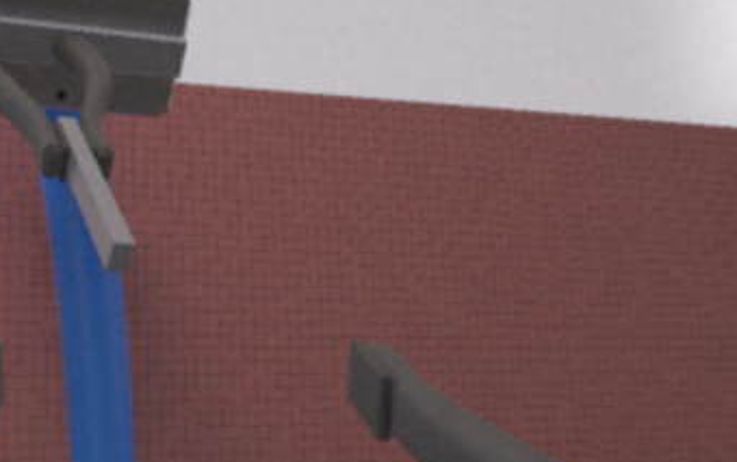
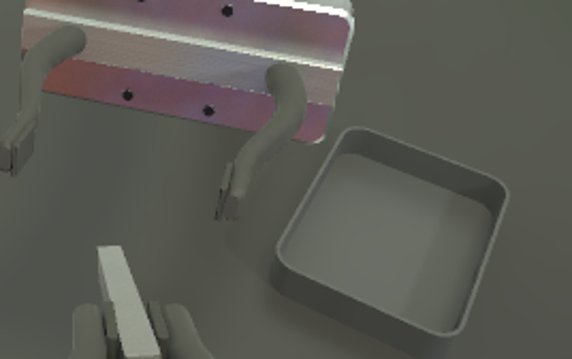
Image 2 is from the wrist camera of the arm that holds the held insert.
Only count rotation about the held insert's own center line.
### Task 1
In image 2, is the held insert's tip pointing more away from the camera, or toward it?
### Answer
away

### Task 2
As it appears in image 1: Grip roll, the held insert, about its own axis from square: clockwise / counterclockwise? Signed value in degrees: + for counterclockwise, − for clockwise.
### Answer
-4

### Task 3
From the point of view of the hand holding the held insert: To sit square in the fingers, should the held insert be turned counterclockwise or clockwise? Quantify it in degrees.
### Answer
4 deg clockwise
